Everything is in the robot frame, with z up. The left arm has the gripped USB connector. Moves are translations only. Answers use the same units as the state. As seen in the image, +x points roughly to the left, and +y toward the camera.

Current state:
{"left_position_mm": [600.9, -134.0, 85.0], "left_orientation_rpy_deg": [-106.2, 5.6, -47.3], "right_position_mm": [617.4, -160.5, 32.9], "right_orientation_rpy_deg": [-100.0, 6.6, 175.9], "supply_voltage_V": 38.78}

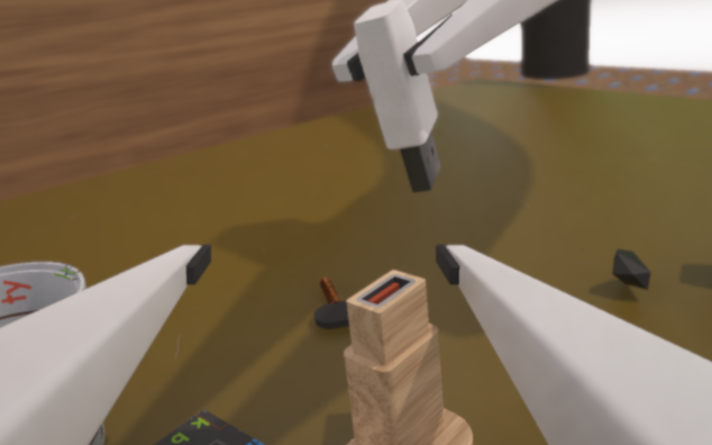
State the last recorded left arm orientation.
[-106.2, 5.6, -47.3]

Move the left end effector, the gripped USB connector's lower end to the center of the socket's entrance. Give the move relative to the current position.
[13.1, 11.3, -20.7]
